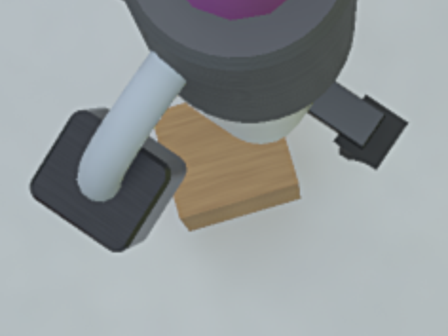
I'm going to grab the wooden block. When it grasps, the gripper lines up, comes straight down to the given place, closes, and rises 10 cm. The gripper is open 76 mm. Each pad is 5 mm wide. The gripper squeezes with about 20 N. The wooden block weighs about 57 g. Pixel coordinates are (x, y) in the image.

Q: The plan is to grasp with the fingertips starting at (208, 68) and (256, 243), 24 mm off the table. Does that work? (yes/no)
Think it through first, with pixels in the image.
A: Way in: clear.
The fingers overlap it by 20 mm from their tips.
Width at the pads: 44 mm
Once gripped, the pads press on it head-on.
Weight: about 57 g
Center of mass: (227, 157), 2 mm horizontally from the middle of where it's gripped
The pads can hold that.
Answer: yes
